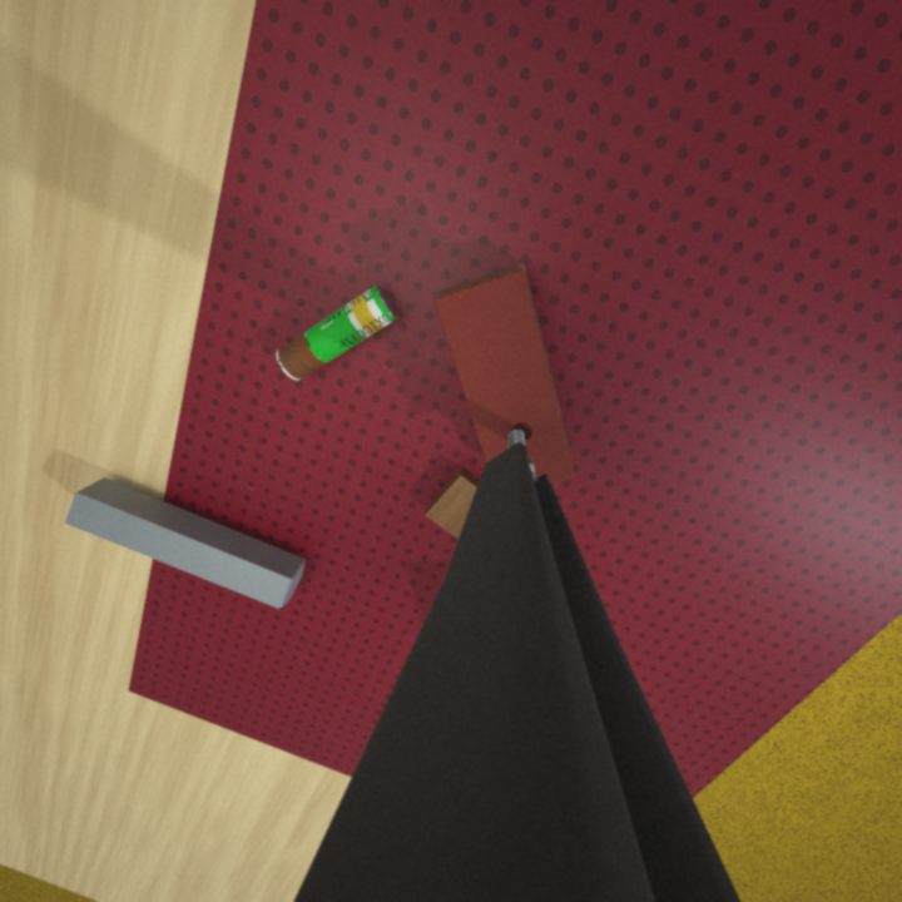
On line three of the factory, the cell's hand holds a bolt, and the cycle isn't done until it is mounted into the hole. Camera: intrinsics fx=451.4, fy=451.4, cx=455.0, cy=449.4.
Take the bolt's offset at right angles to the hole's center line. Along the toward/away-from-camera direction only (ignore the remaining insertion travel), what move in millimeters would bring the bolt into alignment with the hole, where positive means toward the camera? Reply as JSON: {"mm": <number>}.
{"mm": 1}
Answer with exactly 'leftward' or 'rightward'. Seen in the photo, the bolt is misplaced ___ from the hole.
leftward
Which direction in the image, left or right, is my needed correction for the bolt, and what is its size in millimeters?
Right, 2 mm
